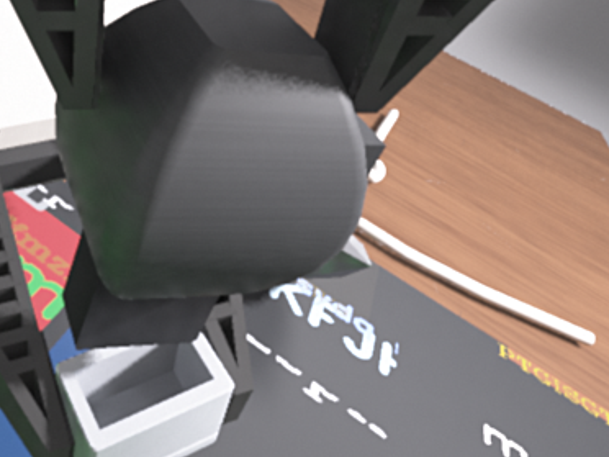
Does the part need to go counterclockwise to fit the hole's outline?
Yes

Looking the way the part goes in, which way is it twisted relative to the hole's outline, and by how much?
Clockwise, 10.8°

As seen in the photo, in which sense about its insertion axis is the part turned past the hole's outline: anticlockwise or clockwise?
clockwise

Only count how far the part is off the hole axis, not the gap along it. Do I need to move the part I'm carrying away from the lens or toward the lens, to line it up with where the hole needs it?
I need to move it toward the lens.

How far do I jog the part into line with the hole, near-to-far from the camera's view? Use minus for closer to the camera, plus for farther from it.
-3.8 mm

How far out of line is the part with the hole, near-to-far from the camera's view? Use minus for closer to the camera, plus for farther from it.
+3.8 mm

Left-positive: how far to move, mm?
-5.0 mm

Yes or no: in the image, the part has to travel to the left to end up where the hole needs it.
No

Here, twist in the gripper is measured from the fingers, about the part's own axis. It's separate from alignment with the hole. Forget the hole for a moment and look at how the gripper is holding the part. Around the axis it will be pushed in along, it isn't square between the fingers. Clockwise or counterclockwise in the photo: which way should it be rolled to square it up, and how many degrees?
clockwise, 13.3 degrees

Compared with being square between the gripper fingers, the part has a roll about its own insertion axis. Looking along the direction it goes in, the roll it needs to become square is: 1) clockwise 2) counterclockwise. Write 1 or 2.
1

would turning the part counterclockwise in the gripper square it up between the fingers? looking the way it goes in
no

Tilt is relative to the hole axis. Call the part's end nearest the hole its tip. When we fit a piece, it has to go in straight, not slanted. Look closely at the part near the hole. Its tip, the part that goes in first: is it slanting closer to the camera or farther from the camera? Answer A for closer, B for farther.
A

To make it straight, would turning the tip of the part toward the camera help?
No

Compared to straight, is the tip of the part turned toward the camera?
Yes

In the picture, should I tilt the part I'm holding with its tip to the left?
No
